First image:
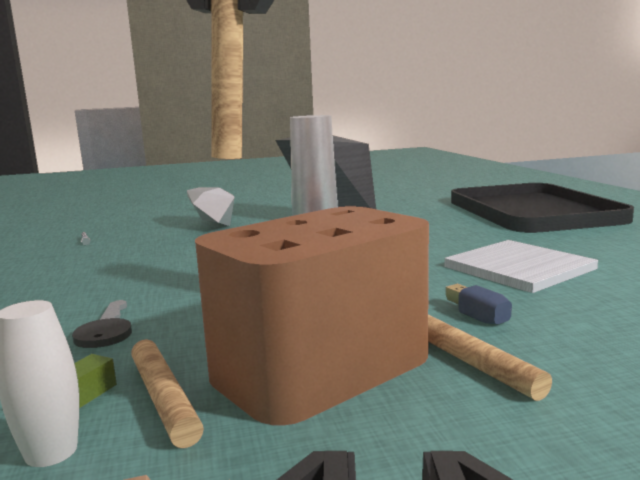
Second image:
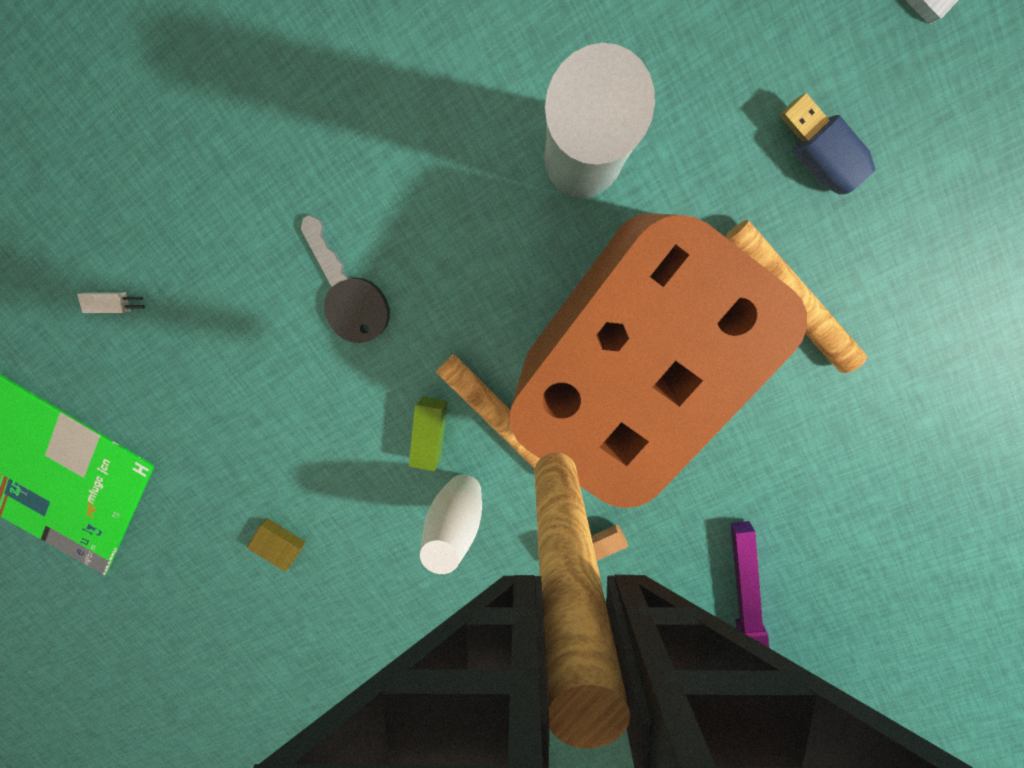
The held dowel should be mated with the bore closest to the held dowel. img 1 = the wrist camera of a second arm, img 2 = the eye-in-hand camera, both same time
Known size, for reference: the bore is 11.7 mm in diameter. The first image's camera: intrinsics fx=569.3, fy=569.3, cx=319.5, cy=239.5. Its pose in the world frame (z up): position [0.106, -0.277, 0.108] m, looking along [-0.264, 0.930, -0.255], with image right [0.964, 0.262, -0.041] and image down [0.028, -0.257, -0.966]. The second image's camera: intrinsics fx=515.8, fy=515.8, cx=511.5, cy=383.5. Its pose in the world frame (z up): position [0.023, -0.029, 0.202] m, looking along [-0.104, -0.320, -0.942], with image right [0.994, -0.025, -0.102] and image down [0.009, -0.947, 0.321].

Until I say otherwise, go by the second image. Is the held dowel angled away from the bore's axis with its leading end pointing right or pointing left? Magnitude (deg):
5 deg left

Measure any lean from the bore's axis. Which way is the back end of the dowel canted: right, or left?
It's canted right.

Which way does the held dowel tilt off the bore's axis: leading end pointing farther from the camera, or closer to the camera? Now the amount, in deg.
2 deg farther

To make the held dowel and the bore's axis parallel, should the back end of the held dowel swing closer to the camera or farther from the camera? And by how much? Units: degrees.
2 deg farther

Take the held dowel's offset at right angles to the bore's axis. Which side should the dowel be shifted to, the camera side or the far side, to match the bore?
The camera side, 7.8 mm.
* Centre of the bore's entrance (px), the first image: (244, 233)
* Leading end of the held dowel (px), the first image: (226, 157)
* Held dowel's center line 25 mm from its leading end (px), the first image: (226, 83)
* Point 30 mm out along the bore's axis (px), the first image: (238, 153)
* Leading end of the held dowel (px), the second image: (555, 471)
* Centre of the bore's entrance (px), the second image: (561, 400)
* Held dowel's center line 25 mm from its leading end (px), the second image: (562, 527)
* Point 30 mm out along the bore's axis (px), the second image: (560, 443)
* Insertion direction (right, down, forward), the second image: [0.10, -0.32, 0.94]
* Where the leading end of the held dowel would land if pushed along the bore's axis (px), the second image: (557, 424)
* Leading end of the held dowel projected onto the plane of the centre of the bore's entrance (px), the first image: (233, 238)

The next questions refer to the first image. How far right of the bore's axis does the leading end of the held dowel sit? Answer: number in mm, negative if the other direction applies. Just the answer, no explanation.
-4.3

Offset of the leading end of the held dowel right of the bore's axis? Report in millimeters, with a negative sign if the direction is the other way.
-4.3

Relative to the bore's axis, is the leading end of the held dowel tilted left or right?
Left

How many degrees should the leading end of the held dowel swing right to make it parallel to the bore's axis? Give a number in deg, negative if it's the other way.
5
